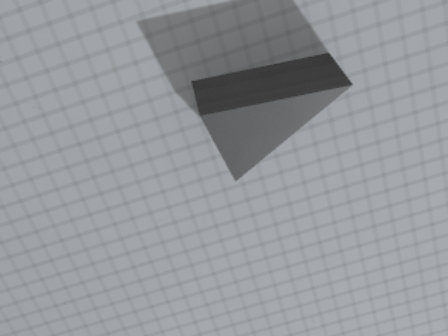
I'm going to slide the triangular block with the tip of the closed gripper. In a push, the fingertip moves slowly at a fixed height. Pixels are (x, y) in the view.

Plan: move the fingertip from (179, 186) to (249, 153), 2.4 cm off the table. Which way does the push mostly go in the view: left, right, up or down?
right

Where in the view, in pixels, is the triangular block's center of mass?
(254, 110)

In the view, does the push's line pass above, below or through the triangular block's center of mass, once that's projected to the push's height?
Below it

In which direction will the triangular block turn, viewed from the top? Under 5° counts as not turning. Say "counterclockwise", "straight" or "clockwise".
counterclockwise
